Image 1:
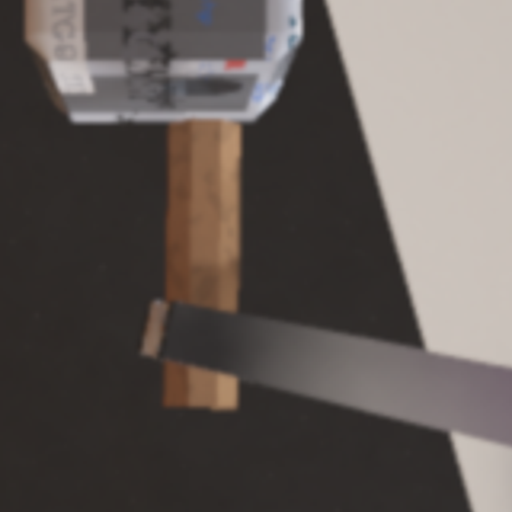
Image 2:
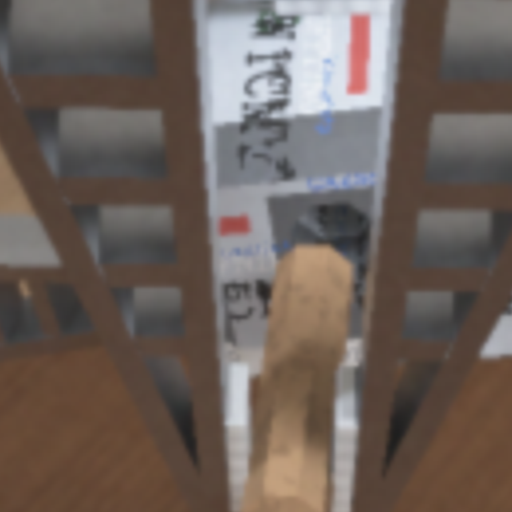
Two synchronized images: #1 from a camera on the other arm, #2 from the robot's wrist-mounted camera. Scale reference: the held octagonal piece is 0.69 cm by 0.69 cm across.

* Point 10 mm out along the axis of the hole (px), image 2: [330, 320]
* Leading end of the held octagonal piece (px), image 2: [314, 277]
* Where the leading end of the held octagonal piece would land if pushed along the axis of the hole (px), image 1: [203, 83]
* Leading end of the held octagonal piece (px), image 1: [203, 126]
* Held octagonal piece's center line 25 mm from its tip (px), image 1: [200, 375]
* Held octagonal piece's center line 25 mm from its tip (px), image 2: [286, 494]
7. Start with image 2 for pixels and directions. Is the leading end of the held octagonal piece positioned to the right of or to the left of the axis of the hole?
Left
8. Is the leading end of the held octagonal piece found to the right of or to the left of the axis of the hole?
Left
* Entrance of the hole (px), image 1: [202, 87]
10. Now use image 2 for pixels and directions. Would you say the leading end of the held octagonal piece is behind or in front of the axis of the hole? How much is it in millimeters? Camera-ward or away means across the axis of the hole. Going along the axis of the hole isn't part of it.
0 mm
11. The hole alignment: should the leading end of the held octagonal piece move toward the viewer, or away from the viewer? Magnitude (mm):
0 mm
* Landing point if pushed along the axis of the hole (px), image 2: [316, 243]
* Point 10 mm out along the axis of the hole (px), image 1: [203, 184]
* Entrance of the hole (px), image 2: [334, 242]
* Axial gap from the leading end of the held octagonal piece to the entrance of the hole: 4 mm
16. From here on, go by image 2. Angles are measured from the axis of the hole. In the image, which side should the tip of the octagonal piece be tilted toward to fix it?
Left
